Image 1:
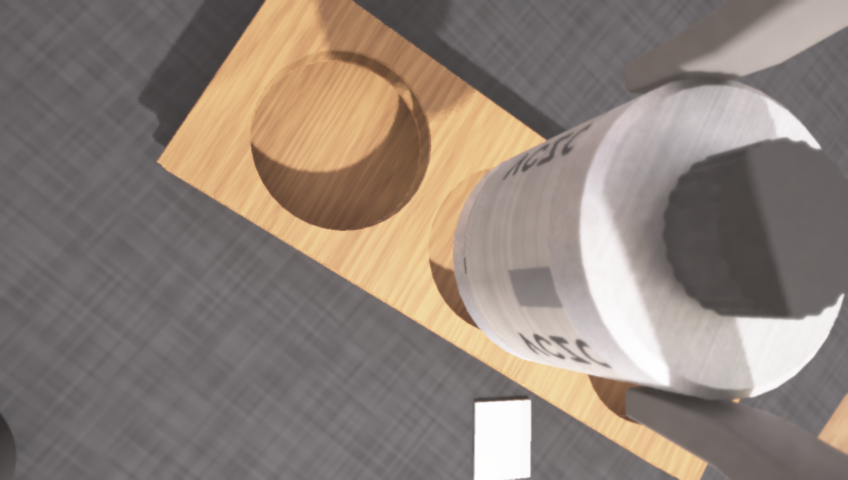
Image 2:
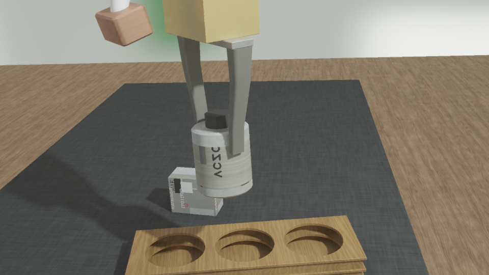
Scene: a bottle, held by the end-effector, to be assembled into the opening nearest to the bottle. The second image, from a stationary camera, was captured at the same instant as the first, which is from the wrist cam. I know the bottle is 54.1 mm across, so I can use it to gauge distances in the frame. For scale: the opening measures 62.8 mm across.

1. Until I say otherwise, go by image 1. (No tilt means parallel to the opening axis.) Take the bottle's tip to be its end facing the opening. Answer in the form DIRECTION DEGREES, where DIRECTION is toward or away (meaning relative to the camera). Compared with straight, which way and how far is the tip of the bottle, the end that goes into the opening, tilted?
toward 2
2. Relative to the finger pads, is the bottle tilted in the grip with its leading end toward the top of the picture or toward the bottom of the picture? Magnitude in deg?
5° down
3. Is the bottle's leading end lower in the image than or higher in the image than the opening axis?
Lower
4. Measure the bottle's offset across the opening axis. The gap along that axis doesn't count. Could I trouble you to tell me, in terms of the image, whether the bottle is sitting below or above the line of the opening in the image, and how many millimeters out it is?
Below, 1 mm
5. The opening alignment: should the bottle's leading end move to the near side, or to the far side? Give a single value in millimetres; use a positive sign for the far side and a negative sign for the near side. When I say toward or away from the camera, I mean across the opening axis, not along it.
19
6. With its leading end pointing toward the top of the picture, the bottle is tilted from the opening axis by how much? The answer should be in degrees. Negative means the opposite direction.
-5
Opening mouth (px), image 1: (510, 249)
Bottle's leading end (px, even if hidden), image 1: (549, 256)
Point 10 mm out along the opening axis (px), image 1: (521, 250)
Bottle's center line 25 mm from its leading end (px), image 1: (603, 249)
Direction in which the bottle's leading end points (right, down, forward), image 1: [-0.29, 0.08, 0.95]
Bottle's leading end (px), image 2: (225, 187)
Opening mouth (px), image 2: (244, 244)
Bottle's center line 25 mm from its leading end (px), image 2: (223, 163)
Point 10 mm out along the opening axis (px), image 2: (244, 235)
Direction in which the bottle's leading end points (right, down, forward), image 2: [0.07, 0.95, 0.29]
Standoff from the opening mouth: 73 mm
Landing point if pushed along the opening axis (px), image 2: (229, 250)
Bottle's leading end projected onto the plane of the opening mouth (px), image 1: (460, 251)
